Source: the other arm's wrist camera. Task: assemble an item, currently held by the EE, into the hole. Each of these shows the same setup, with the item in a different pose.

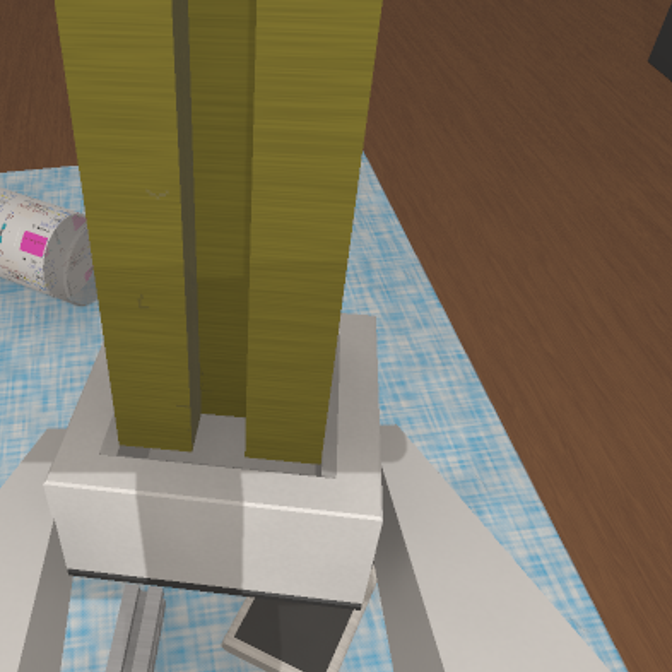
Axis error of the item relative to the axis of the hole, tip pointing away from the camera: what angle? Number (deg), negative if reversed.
-0.2
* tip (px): (231, 388)
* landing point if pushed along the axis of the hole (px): (231, 389)
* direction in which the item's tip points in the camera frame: [0.01, 0.73, 0.68]

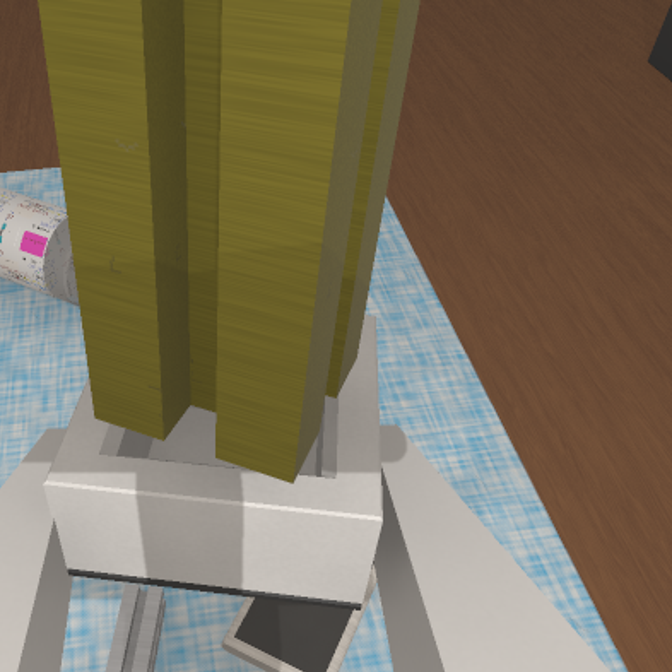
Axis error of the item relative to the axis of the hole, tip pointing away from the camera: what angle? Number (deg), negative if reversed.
-1.8
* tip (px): (233, 386)
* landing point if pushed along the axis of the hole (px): (232, 415)
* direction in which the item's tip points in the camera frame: [-0.02, 0.75, 0.66]

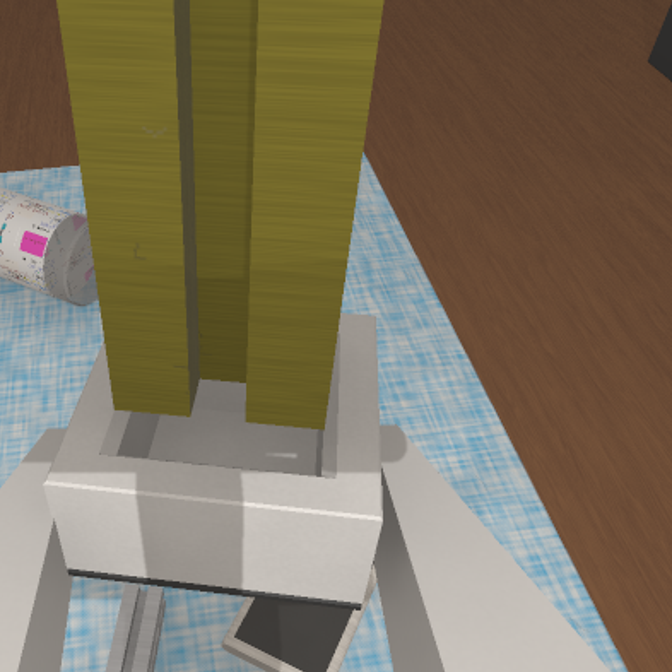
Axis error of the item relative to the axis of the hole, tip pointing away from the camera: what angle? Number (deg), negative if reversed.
0.0
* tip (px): (231, 353)
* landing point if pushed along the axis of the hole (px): (230, 387)
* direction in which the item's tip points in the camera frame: [0.00, 0.73, 0.68]

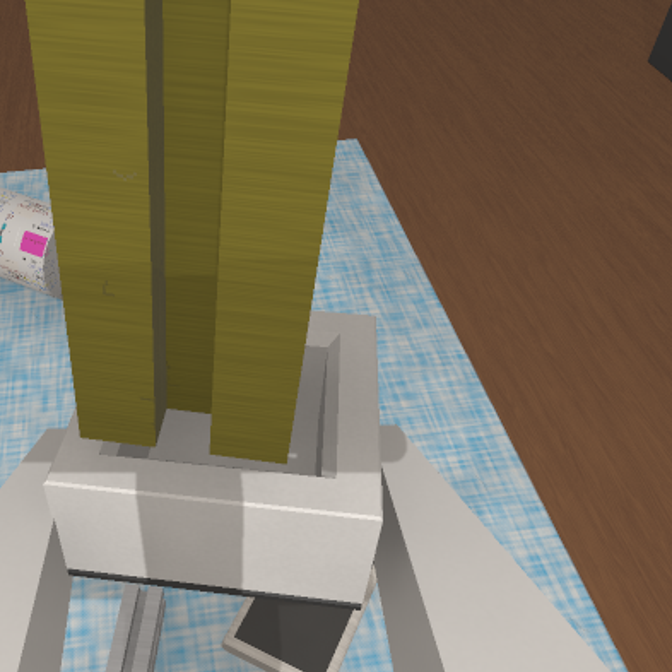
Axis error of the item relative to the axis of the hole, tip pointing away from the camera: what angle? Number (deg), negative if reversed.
-0.5
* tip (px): (198, 384)
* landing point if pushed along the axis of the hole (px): (199, 396)
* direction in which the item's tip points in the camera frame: [-0.04, 0.74, 0.68]

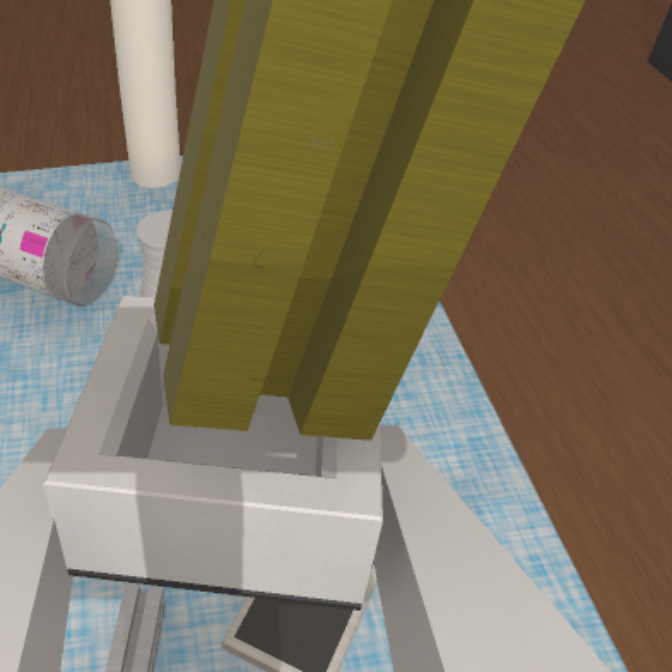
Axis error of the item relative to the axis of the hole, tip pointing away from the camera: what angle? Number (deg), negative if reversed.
-4.3
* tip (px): (255, 368)
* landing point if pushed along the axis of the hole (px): (254, 393)
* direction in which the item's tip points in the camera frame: [-0.22, 0.75, 0.62]

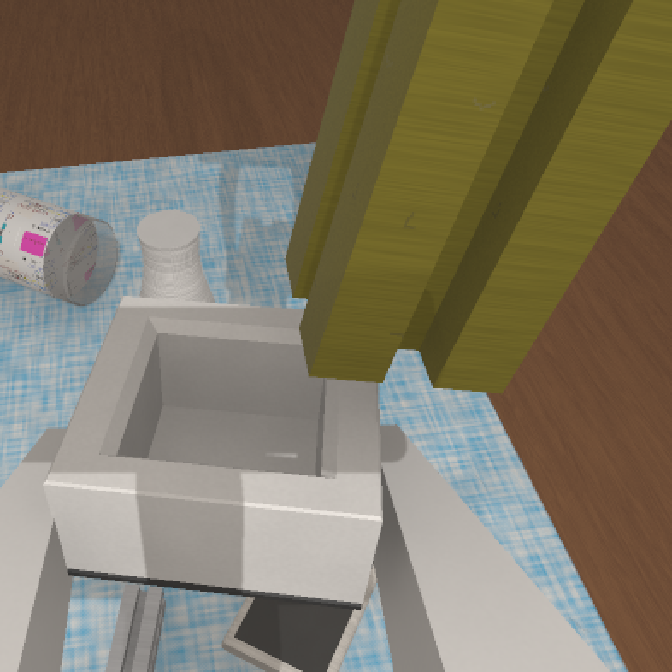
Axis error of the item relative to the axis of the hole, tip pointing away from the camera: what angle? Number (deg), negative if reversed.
+0.5
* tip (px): (385, 321)
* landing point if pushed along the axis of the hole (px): (377, 362)
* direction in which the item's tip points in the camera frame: [-0.16, 0.70, 0.70]

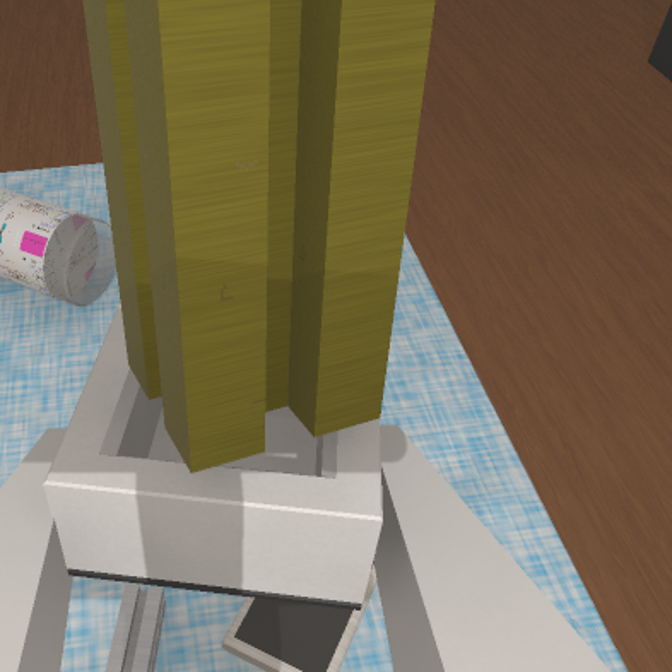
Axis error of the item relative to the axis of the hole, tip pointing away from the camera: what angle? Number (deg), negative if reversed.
-6.4
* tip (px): (246, 389)
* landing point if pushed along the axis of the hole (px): (246, 399)
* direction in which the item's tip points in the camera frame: [0.03, 0.80, 0.60]
